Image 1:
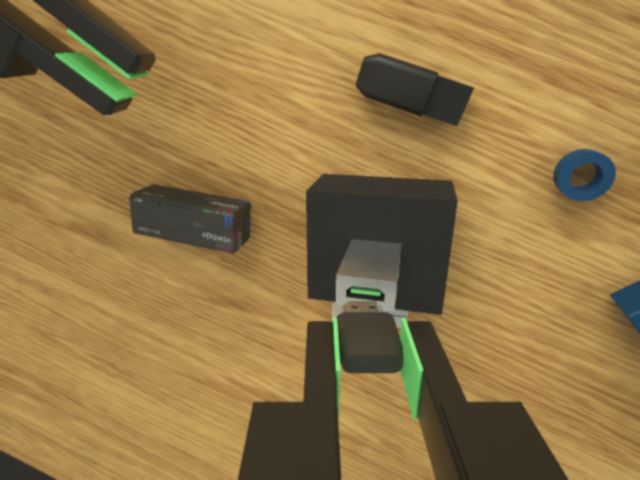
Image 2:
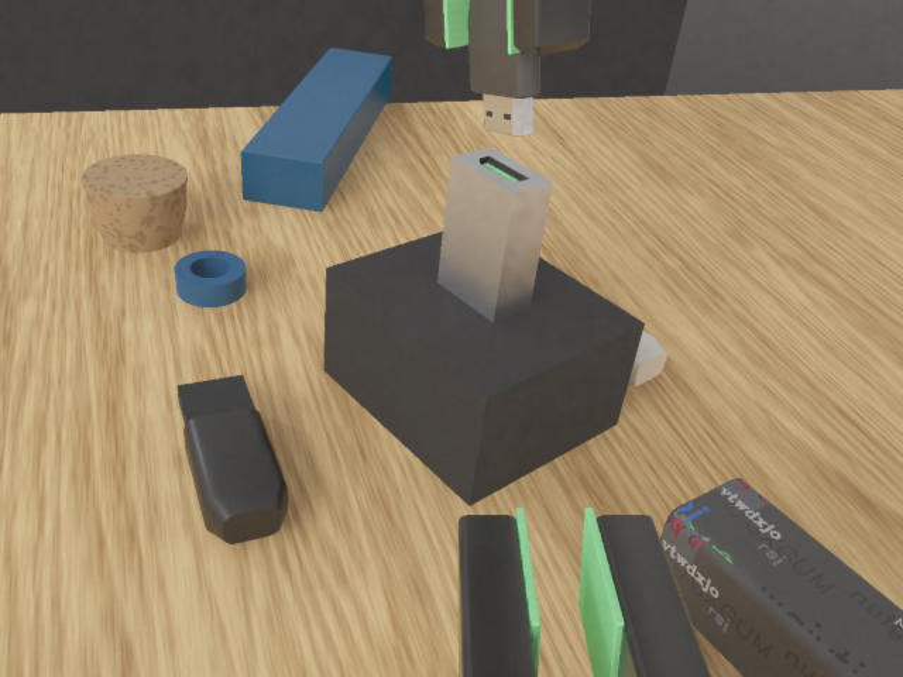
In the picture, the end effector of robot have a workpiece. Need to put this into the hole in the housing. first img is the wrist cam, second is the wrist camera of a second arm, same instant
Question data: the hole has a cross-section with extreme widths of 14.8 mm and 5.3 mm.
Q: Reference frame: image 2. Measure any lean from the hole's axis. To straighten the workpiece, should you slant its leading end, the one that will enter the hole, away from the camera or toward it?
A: away
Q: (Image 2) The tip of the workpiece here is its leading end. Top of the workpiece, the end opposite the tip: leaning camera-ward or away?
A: Away
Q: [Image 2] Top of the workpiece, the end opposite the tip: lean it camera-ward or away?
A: Camera-ward
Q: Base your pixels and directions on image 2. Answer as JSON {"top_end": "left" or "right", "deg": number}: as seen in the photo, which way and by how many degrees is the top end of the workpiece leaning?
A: {"top_end": "left", "deg": 10}
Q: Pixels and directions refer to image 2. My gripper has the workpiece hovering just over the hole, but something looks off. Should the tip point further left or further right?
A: Further left.
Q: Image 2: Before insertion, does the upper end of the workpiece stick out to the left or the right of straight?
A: left
